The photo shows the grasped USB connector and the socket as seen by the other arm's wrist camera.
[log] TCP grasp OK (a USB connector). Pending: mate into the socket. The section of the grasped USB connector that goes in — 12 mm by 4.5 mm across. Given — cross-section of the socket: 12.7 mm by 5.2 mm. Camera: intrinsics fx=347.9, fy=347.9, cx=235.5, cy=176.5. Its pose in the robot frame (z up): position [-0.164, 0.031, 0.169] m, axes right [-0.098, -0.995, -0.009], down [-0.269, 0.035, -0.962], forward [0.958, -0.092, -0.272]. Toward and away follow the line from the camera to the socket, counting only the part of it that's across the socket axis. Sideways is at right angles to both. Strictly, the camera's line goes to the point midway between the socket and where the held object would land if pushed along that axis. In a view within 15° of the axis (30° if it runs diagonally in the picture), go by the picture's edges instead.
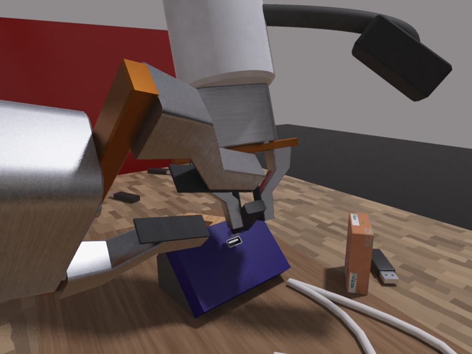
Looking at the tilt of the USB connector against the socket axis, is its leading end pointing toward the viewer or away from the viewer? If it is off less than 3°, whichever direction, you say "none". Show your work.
If it were straight, the USB connector would be seen about 38° from end-on
It's seen about 27° from end-on
Its back end leans 38 - 27 = 11° toward the viewer, so its leading end points away from the viewer
=> Away
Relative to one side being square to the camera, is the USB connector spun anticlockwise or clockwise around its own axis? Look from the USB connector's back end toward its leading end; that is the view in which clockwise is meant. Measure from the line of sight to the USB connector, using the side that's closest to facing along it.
Clockwise
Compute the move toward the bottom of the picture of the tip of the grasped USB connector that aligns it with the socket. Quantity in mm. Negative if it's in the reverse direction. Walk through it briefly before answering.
Leading end at (234, 233), socket at (234, 241)
Gap along the axis ≈ 8.5 mm
Pushed straight in, it lands at (230, 237)
Its miss has a component of 5.6 px toward the top of the picture
Scale that way ≈ 1.22 px/mm
Offset = 5.6 / 1.22 = 4.6 mm
=> 4.6
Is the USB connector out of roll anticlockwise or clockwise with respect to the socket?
Clockwise
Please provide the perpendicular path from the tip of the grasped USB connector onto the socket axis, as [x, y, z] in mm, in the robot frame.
[-1.4, -3.3, -3.0]
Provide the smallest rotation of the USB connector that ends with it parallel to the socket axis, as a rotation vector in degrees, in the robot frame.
[7, 5, 8]
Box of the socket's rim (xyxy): [226, 236, 241, 246]
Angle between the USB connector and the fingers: 63°
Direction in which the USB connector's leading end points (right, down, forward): [-0.28, 0.50, 0.82]
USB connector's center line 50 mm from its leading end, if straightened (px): (266, 202)
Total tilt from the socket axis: 12°
